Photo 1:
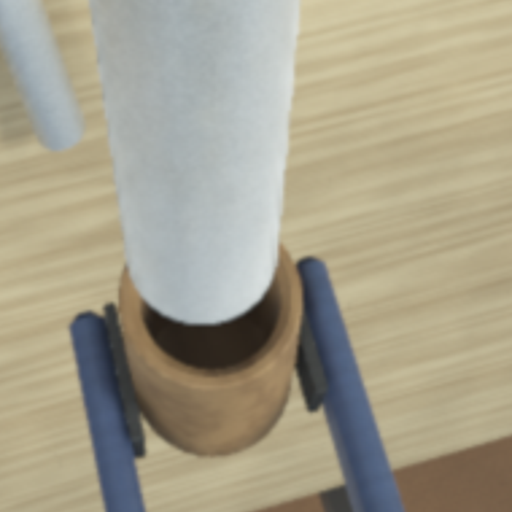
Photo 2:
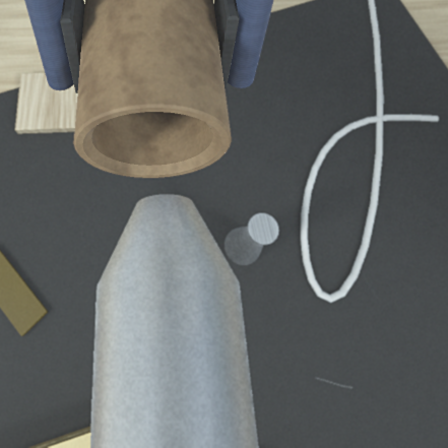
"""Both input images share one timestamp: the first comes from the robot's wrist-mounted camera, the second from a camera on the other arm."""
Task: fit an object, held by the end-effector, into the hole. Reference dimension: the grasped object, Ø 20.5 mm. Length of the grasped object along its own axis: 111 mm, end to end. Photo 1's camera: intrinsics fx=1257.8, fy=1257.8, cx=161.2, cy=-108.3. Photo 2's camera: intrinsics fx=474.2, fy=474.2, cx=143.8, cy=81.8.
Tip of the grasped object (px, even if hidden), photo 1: [202, 283]
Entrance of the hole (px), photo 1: [209, 294]
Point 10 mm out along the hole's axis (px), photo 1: [209, 268]
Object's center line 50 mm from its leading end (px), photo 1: [197, 111]
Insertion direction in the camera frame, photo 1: [0.04, 0.63, 0.78]
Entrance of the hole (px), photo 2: [152, 147]
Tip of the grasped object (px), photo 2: [164, 204]
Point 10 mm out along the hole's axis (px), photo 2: [153, 201]
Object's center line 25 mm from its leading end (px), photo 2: [171, 391]
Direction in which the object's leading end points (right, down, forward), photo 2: [-0.01, -0.82, 0.57]
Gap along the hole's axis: 12 mm
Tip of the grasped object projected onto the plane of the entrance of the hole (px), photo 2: [162, 140]
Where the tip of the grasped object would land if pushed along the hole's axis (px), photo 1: [203, 312]
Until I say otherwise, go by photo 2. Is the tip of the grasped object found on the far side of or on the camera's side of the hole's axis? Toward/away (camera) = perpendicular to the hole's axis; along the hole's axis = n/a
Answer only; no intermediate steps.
Camera's side
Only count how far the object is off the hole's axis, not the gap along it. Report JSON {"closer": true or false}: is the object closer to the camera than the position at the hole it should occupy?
{"closer": true}
